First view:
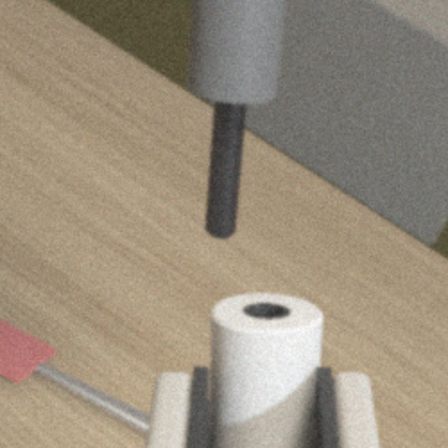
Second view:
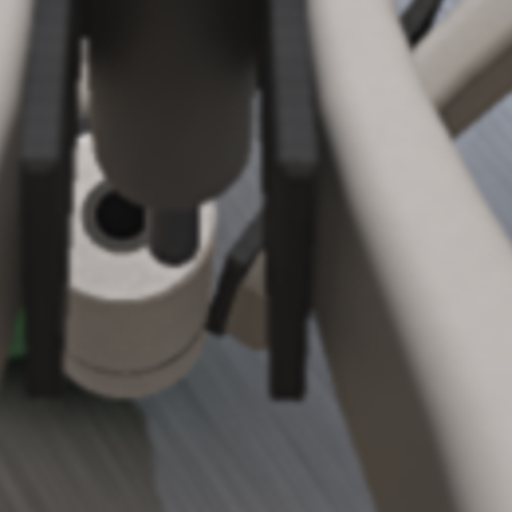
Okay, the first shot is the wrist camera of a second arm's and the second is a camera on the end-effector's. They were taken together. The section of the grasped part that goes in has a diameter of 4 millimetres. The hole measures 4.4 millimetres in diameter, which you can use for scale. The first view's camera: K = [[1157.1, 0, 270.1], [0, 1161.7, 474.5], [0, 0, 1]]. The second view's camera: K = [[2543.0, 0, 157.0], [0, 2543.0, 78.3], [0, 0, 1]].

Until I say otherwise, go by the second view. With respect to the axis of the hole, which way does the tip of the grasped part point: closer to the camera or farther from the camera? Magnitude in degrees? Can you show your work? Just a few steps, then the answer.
If it were straight, the grasped part would be seen about 18° from end-on
It's seen about 24° from end-on
Its tail end leans 24 - 18 = 6° farther from the camera, so its tip points closer to the camera
Answer: Closer, 6 degrees

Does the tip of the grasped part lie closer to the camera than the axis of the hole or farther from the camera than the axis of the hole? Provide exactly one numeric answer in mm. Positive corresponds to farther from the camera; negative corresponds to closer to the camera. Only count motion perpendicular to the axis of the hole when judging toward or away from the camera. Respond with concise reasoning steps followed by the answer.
The second view: tip at (173, 245), hole at (122, 214)
The first view: tip at (219, 235), hole at (266, 311)
Let g be the gap along the axis, d the offset away from the second view's camera, and s the offset to the right in the second view
s ≈ 3.8 mm
In the second view it looks -2.4 mm out along the axis: 0.32 g + 0.95 d - 0.03 s = -2.4
In the first view it looks 9.4 mm out along the axis: 0.94 g - 0.28 d - 0.2 s = 9.4
Solving: g = 9.2 mm, d = -5.5 mm
Answer: -5.5
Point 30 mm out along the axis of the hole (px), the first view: (275, 68)
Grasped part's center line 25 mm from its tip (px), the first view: (236, 29)
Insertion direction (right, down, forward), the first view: [-0.04, 0.88, 0.47]
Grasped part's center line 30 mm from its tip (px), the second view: (171, 52)
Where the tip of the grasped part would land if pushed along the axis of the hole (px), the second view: (173, 282)
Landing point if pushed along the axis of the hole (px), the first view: (218, 303)
